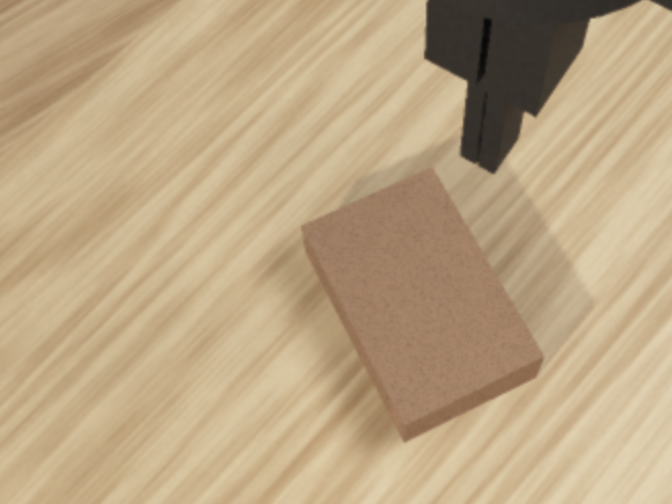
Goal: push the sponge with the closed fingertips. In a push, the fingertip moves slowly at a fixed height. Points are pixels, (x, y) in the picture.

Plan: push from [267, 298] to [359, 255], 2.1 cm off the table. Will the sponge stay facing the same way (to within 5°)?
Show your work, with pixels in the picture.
In the picture, it goes mostly right.
The center of mass is at [418, 301]. Projected to the push's height, it's at [418, 294].
The push's line passes above the center of mass.
Pushing right, above the center of mass, turns it clockwise.
Answer: No.
